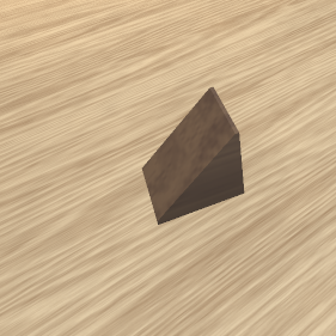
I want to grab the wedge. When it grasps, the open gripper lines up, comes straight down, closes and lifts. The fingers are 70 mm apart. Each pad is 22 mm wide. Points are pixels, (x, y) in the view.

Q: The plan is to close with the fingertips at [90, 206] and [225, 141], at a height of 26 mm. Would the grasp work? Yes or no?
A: No
